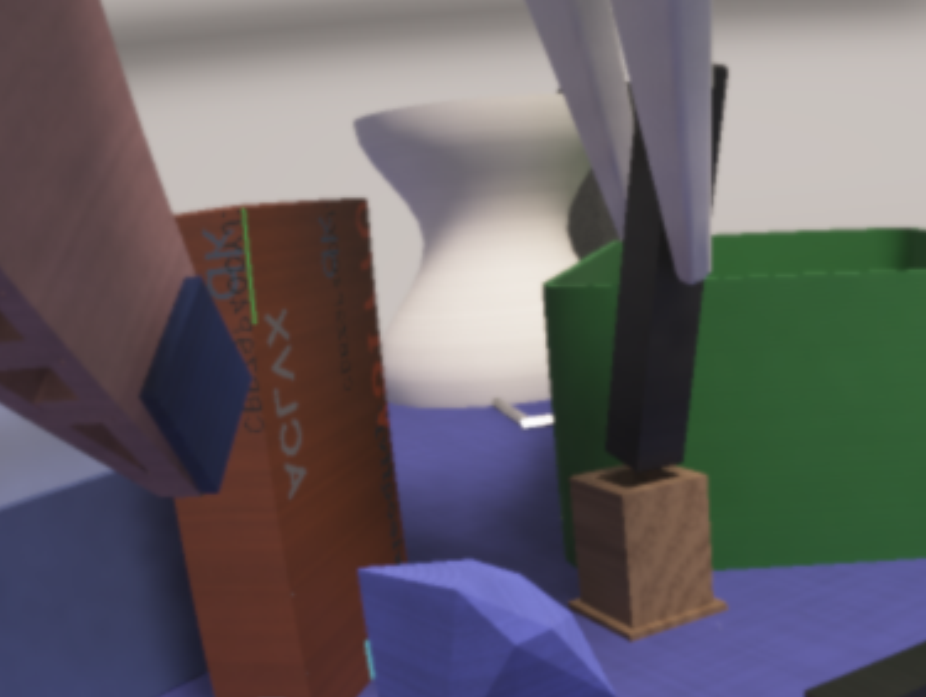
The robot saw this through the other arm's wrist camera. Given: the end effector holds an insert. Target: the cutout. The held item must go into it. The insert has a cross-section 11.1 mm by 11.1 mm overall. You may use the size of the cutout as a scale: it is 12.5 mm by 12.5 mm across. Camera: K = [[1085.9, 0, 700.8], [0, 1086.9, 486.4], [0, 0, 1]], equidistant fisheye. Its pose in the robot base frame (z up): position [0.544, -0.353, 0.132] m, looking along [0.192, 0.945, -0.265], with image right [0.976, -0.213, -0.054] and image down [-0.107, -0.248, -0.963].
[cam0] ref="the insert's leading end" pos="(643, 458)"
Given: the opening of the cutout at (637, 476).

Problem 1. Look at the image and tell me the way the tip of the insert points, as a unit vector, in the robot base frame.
[-0.12, 0.21, -0.97]
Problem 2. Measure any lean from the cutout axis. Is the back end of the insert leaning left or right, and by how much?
Right, 9°
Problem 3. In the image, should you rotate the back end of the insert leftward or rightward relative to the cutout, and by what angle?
Leftward, 9°
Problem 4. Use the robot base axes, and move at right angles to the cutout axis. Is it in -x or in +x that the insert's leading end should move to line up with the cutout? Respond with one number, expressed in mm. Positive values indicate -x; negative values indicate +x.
1.6
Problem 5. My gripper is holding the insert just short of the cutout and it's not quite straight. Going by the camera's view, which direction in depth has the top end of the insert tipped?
Toward the camera
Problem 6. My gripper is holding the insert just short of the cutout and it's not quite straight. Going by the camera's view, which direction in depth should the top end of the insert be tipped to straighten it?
Away from the camera
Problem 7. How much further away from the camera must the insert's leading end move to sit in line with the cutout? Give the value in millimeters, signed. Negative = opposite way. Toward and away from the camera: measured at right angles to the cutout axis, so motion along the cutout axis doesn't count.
-0.8
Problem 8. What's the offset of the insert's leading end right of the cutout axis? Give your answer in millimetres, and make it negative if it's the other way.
1.5
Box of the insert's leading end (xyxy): [608, 444, 679, 473]
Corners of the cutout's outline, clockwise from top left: (593, 476), (645, 464), (681, 475), (627, 488)
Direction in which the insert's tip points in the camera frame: [-0.11, 0.90, 0.43]
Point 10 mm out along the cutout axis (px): (633, 426)
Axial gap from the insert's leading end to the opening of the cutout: 3.2 mm
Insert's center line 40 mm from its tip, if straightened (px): (630, 253)
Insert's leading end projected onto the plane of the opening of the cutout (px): (644, 474)
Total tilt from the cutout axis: 14°
